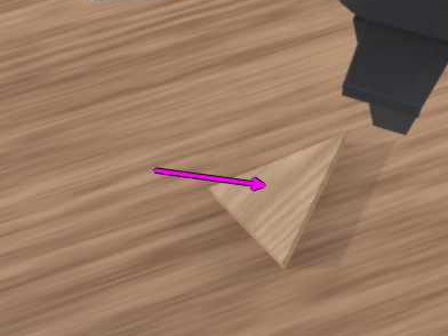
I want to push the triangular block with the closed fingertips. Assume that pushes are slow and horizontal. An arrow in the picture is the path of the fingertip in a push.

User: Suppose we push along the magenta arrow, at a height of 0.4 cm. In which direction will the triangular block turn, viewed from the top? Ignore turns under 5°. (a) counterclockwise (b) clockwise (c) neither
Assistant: a
